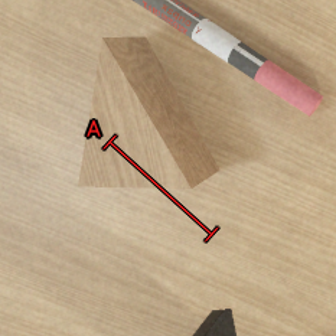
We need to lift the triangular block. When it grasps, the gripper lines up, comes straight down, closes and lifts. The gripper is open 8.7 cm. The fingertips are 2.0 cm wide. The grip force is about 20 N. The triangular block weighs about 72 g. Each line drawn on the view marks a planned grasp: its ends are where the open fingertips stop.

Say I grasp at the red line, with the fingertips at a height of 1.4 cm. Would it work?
No.
